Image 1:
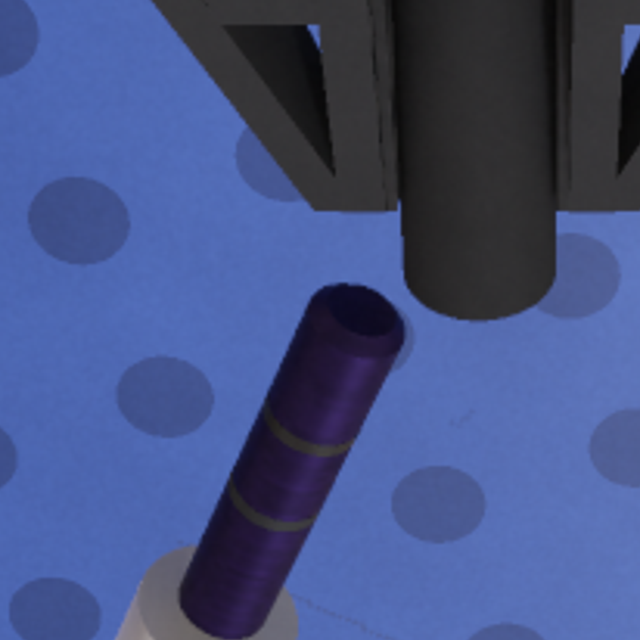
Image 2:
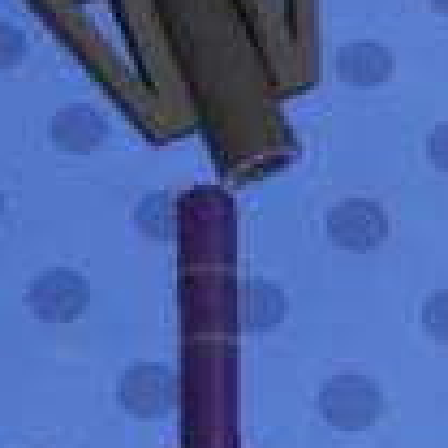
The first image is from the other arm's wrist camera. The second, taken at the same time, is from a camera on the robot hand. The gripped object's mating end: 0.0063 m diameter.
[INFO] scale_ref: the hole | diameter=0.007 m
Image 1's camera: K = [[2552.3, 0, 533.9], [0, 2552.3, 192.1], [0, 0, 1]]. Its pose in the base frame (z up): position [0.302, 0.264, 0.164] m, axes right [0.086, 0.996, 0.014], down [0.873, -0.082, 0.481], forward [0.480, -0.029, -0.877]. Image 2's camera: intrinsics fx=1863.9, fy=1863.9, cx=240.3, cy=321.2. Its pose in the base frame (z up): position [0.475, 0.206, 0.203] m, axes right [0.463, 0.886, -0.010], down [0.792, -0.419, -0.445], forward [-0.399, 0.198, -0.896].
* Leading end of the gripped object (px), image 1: [362, 310]
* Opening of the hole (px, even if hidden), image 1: [479, 269]
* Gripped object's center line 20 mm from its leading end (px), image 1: [263, 517]
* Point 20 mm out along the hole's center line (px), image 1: [483, 495]
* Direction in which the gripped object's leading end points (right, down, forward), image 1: [0.37, -0.71, -0.60]
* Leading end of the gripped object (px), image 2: [206, 191]
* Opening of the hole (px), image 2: [261, 168]
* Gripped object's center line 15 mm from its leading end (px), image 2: [208, 326]
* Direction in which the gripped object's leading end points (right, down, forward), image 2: [-0.02, -0.96, 0.27]
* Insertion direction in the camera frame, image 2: [-0.38, -0.89, 0.24]
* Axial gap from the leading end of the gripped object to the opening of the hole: 1.1 mm
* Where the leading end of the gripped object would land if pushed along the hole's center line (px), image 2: [202, 182]
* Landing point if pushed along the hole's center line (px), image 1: [361, 296]
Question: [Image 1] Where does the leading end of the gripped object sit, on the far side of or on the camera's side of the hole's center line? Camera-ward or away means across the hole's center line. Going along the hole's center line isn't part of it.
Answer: Camera's side
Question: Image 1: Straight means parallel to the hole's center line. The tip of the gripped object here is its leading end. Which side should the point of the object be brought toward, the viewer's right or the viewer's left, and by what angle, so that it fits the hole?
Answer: The viewer's left, 21°
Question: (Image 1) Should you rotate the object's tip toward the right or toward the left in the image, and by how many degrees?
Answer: Toward the left, 21°
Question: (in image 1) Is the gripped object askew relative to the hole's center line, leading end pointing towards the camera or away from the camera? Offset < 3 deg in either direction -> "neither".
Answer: neither
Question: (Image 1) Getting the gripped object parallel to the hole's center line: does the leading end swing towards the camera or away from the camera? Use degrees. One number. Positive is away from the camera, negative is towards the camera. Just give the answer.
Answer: 2
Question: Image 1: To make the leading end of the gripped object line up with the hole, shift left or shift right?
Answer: Right
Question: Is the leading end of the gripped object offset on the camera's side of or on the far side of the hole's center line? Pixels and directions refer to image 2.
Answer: Camera's side
